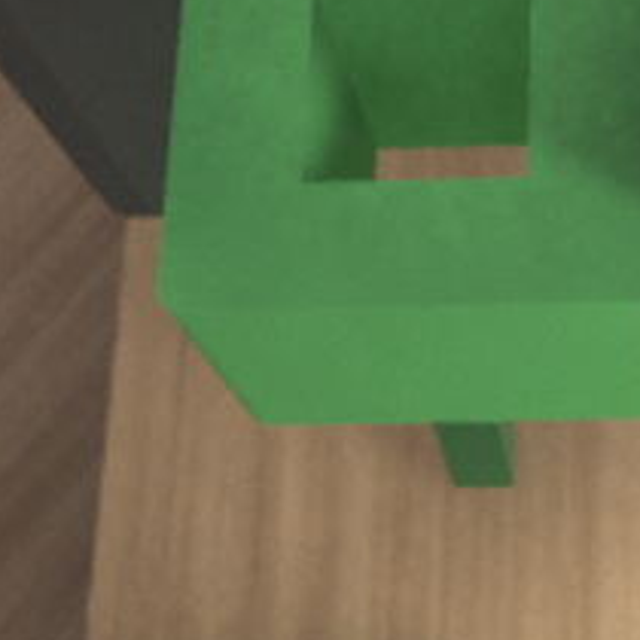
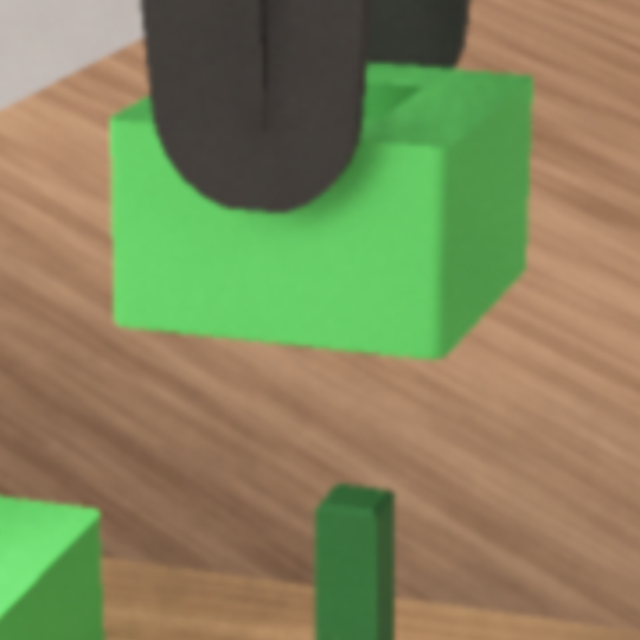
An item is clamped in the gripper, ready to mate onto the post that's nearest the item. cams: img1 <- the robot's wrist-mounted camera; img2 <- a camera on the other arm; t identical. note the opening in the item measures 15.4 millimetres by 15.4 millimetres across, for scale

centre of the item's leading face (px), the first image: (466, 230)
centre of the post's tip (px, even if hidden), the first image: (450, 337)
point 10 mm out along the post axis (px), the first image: (436, 290)
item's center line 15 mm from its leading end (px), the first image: (433, 126)
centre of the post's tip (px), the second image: (355, 496)
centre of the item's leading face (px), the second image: (327, 296)
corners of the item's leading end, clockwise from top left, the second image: (109, 326), (227, 239), (529, 268), (443, 362)
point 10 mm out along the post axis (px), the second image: (355, 409)
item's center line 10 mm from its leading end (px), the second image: (328, 201)
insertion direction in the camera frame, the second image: [0.00, 0.91, 0.41]
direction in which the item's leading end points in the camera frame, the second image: [-0.01, 0.93, 0.37]
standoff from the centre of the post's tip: 2.38 cm
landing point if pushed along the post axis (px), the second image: (327, 509)
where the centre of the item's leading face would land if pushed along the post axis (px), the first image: (494, 353)
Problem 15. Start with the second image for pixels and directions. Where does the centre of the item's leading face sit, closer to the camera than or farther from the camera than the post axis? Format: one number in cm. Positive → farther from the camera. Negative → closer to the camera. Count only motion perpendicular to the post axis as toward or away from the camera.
-0.37
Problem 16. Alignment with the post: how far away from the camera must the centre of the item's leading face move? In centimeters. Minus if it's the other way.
0.37
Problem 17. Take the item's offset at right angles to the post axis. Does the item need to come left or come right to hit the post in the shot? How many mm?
Right, 2.9 mm
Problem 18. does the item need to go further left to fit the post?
no
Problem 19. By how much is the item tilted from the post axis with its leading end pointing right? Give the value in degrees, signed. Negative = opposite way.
-1
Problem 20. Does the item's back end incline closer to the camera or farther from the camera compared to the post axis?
farther
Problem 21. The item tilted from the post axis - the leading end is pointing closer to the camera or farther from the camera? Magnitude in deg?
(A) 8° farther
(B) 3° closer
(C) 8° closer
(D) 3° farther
B
